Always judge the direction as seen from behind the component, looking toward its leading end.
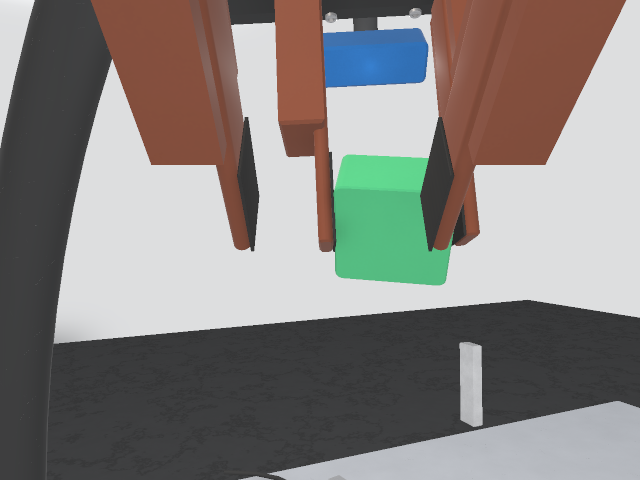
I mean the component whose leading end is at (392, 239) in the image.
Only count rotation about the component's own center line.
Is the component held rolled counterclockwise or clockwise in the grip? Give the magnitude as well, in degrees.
1 deg counterclockwise
